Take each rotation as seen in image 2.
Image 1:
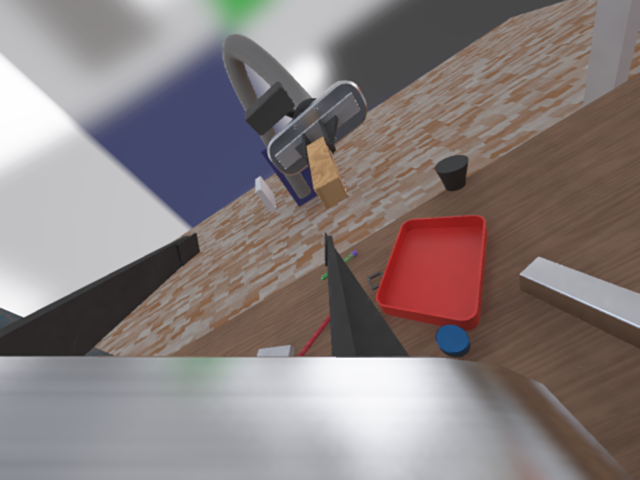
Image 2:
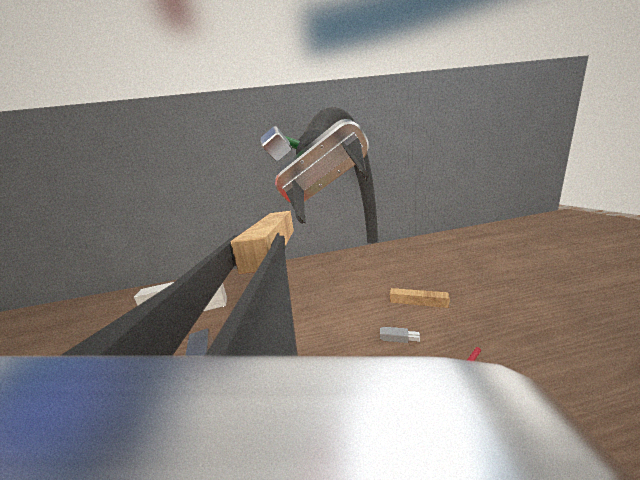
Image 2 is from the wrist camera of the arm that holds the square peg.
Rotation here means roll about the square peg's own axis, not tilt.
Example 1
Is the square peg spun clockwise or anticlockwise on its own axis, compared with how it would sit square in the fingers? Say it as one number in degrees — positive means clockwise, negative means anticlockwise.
-7
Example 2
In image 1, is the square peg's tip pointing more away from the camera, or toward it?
toward
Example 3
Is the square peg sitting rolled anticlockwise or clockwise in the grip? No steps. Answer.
anticlockwise
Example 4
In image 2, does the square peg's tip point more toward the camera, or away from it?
away
